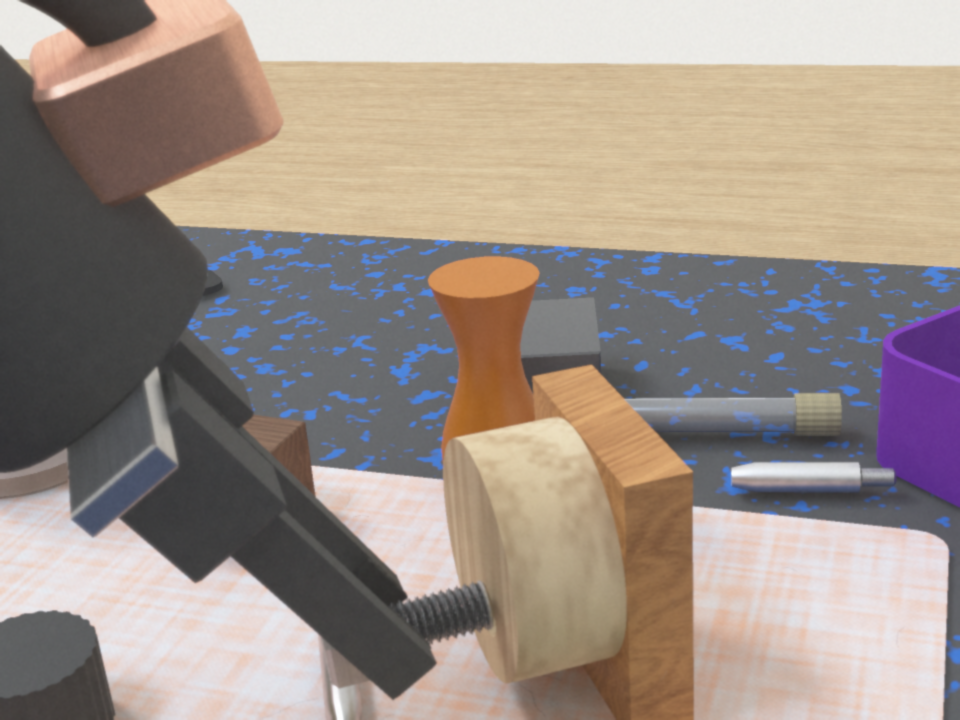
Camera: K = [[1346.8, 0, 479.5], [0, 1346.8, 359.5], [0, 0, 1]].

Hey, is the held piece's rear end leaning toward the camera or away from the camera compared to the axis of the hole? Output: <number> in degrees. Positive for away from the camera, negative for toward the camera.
4
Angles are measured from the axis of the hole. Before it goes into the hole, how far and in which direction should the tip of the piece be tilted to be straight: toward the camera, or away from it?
4° away from the camera
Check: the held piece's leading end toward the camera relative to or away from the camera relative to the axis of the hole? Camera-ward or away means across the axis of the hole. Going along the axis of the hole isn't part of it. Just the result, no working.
toward
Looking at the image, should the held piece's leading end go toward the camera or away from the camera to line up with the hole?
away
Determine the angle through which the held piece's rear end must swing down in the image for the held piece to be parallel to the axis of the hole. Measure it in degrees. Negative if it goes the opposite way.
-1
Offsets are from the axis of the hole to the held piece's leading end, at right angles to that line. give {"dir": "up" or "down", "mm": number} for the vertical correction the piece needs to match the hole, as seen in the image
{"dir": "down", "mm": 1.0}
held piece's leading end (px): (486, 604)
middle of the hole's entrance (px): (487, 608)
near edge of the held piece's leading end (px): (490, 603)
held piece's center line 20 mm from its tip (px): (402, 625)
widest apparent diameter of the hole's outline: 57 px
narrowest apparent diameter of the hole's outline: 11 px
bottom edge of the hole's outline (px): (493, 636)
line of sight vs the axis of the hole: 78 degrees
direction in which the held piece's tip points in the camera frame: [0.96, -0.21, 0.18]
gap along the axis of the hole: 1.9 mm
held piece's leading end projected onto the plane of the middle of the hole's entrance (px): (494, 602)
